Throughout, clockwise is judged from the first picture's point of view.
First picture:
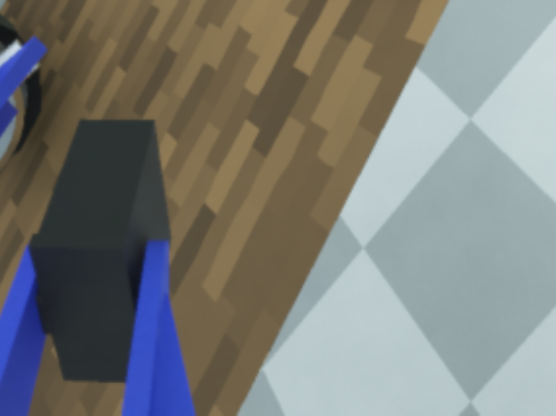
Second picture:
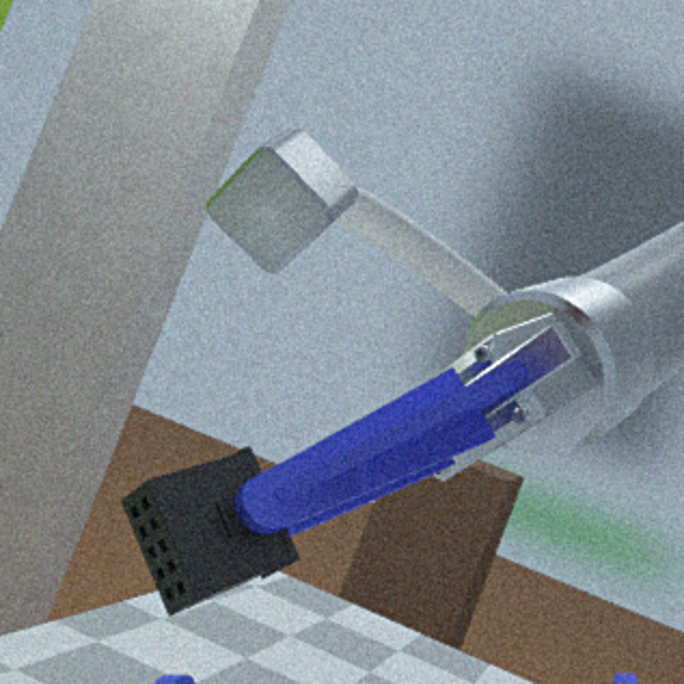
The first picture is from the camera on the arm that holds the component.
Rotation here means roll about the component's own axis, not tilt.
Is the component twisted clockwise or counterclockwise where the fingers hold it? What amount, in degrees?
4° counterclockwise
